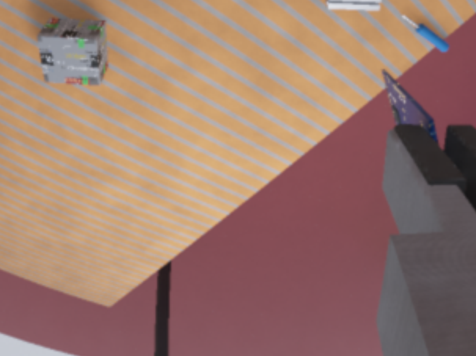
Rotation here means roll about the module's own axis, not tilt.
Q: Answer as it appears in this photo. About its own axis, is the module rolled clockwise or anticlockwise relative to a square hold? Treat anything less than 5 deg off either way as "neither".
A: anticlockwise

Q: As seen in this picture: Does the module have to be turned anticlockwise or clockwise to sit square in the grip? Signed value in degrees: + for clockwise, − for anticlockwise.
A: 18

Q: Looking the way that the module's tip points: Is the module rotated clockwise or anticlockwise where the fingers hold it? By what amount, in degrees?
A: 18 deg anticlockwise
